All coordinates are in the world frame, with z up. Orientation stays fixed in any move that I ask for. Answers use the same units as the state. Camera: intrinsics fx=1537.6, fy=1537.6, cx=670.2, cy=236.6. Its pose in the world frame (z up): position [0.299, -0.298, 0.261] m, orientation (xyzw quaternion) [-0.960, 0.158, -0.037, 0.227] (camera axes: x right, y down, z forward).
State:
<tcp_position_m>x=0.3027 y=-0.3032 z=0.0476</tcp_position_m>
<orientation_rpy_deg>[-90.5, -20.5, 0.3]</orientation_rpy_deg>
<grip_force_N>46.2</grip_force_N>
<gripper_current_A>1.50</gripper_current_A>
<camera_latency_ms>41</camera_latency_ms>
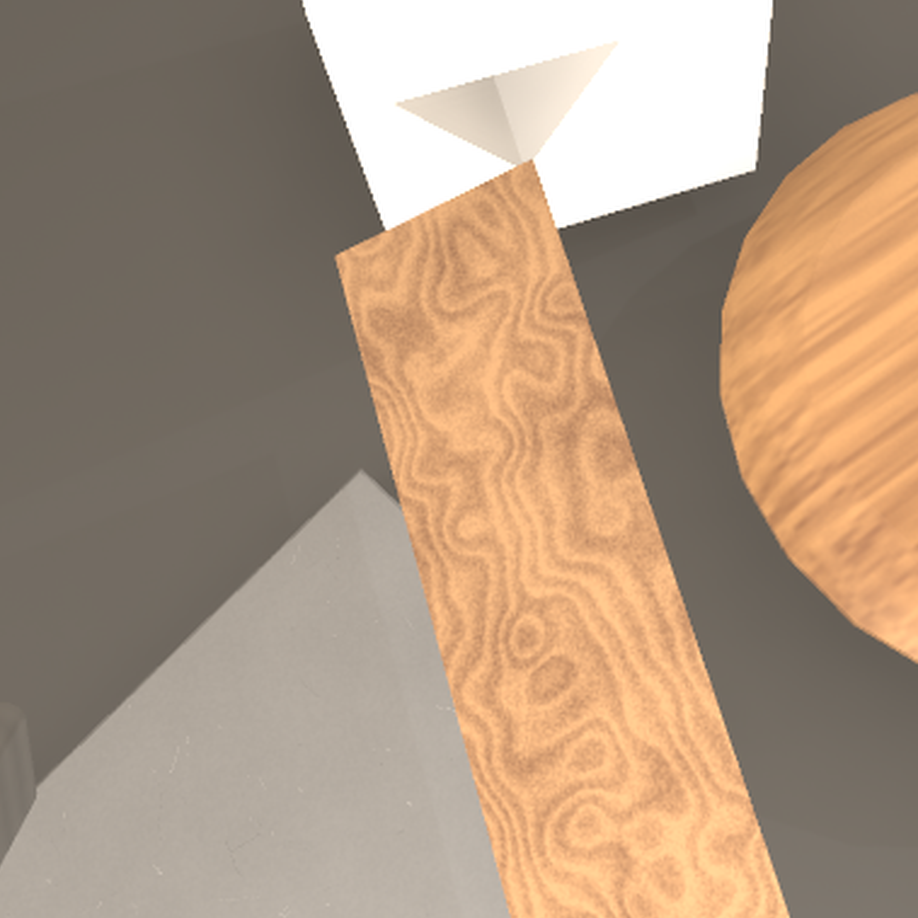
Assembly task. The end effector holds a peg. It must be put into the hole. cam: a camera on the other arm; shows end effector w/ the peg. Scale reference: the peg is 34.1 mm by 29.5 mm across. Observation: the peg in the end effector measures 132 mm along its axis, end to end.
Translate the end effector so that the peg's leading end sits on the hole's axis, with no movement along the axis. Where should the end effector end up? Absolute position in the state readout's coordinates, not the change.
x=0.3161 y=-0.3032 z=0.0503

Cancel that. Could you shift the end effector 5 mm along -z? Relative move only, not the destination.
x=0.0000 y=0.0000 z=-0.0050
